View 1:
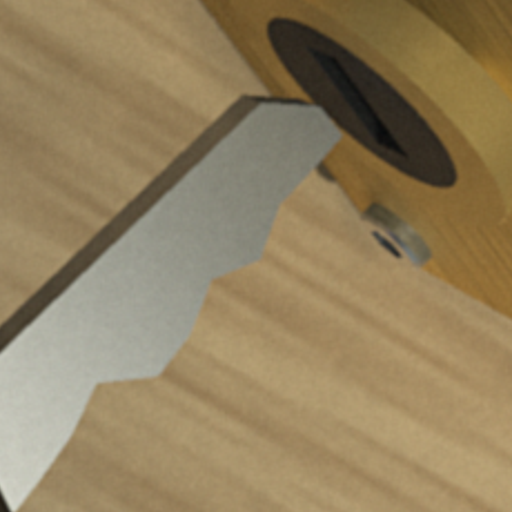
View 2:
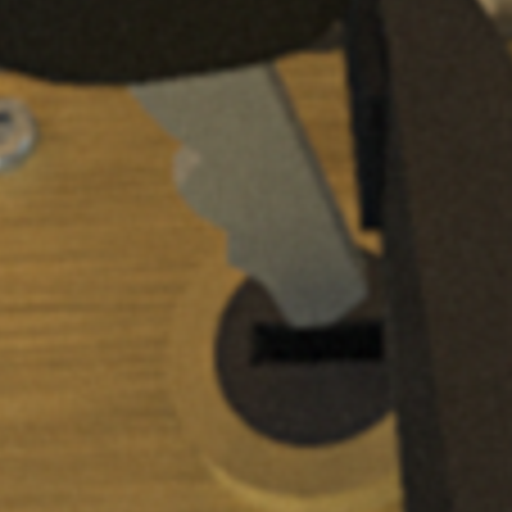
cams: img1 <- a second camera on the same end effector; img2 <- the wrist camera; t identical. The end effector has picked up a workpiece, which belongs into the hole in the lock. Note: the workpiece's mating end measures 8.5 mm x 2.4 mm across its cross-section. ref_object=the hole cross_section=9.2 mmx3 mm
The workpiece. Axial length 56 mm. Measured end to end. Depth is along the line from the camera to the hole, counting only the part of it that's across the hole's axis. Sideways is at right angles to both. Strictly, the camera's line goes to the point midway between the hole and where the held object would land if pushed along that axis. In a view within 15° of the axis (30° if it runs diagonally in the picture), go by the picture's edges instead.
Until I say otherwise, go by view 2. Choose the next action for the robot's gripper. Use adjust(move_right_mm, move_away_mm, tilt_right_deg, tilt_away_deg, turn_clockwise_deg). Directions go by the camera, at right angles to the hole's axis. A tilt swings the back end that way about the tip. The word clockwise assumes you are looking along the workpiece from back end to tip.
adjust(-0.7, -1.2, 0, 0, 6)
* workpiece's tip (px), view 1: (320, 116)
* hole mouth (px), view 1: (357, 101)
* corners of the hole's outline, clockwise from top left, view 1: (305, 44), (335, 57), (410, 158), (377, 143)
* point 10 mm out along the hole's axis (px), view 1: (253, 203)
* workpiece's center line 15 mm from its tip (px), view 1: (163, 269)
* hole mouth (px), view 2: (318, 342)
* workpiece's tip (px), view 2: (312, 307)
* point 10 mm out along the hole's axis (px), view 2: (283, 274)
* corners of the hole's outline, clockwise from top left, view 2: (252, 323), (386, 317), (384, 361), (249, 366)
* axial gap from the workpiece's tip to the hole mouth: 2.2 mm
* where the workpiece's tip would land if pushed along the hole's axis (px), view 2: (319, 322)
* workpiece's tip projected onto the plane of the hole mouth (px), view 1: (342, 94)

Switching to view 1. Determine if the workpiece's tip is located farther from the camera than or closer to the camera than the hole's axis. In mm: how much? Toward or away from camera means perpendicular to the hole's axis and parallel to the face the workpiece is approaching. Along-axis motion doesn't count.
1.0 mm farther

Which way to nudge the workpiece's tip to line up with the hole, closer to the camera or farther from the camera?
closer

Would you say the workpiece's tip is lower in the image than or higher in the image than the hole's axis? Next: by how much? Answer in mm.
0.9 mm higher

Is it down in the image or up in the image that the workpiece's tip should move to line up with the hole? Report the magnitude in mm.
0.9 mm down
